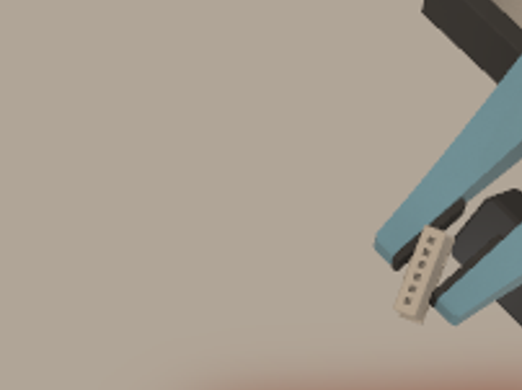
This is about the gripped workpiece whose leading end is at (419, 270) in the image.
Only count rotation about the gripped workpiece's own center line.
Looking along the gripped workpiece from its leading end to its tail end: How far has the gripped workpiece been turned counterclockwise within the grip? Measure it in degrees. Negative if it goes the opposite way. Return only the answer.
+23
